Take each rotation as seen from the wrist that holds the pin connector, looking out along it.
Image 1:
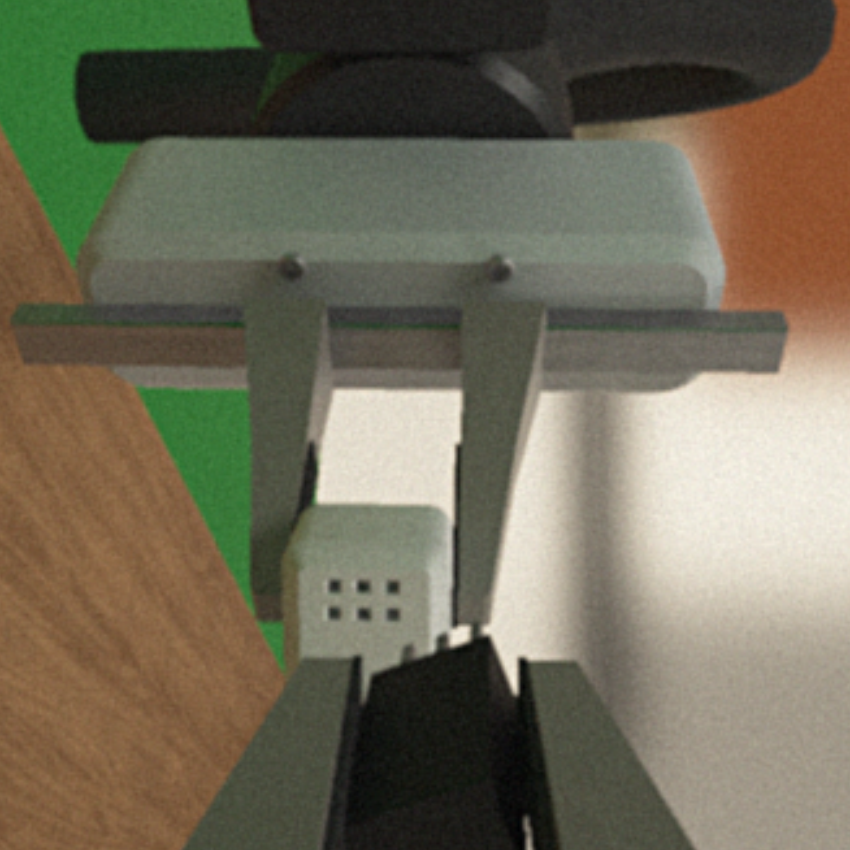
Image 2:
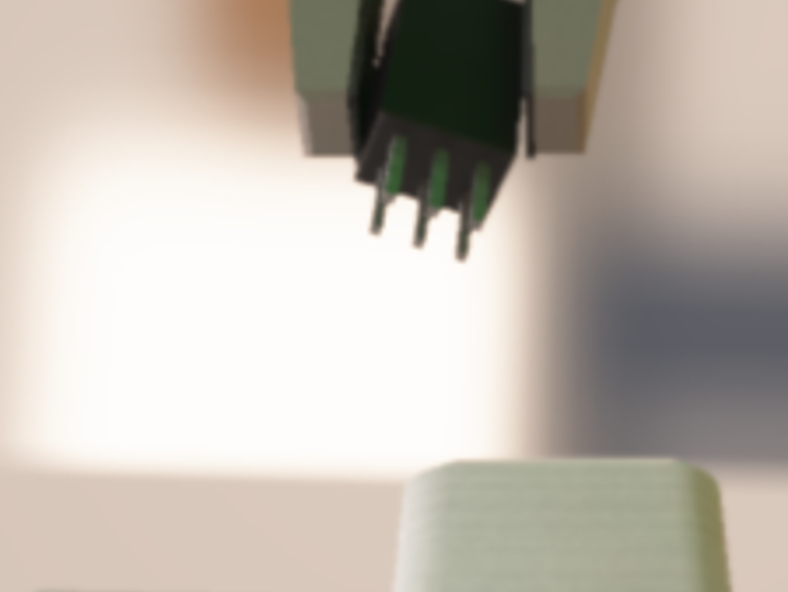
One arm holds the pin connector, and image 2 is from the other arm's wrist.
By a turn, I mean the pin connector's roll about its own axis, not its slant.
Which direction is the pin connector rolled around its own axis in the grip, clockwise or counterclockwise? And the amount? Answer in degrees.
counterclockwise, 22°
